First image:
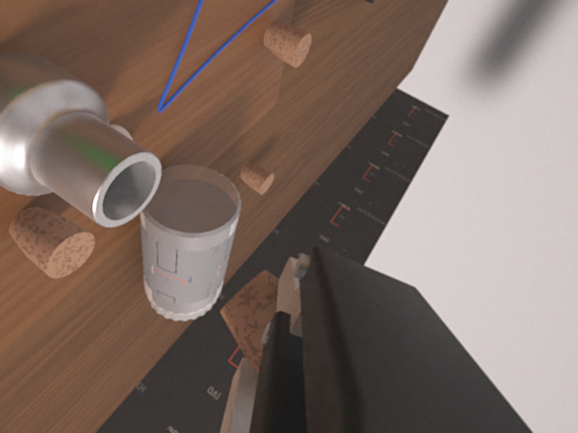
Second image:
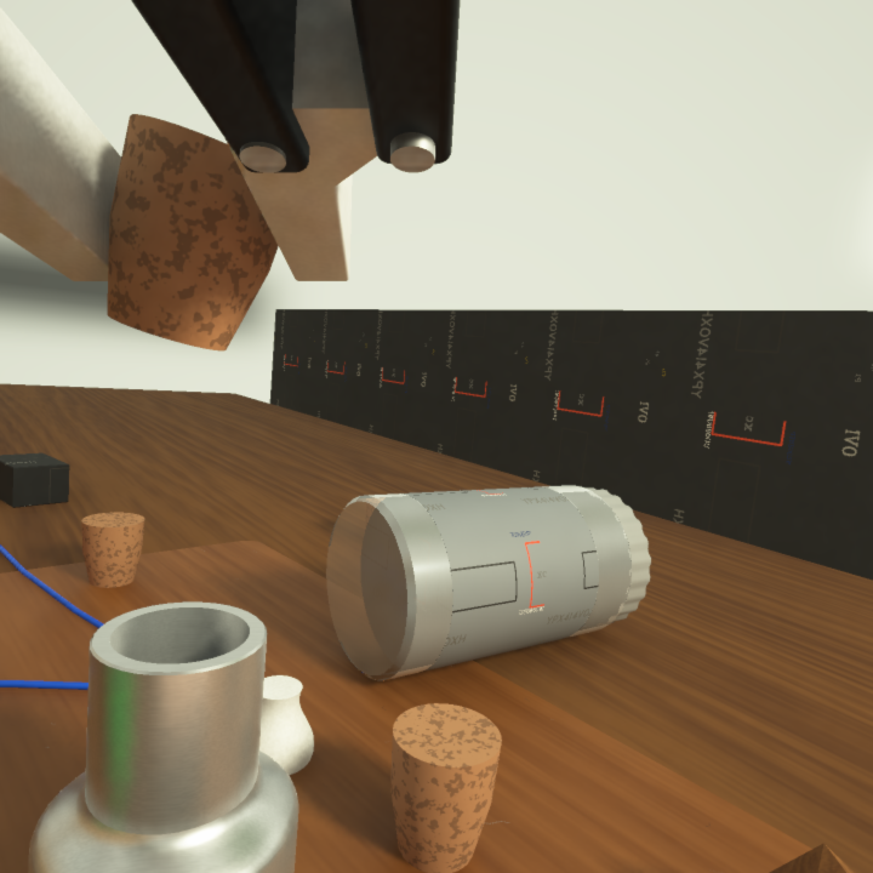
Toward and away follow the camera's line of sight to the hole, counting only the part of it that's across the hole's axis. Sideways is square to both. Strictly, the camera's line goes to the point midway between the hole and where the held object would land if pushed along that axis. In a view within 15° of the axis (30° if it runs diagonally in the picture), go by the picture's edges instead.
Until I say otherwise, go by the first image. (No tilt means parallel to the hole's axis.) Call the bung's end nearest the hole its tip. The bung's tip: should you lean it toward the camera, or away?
away
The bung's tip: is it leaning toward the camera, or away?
toward
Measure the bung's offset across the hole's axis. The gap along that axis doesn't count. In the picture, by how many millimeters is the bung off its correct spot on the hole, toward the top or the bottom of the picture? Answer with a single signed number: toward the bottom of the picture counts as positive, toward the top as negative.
+6 mm
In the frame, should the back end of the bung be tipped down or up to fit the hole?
up
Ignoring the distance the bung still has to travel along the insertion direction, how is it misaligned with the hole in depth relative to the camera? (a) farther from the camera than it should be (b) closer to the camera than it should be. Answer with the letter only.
b
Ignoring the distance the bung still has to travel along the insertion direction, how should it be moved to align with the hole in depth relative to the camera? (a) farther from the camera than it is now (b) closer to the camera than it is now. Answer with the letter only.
a
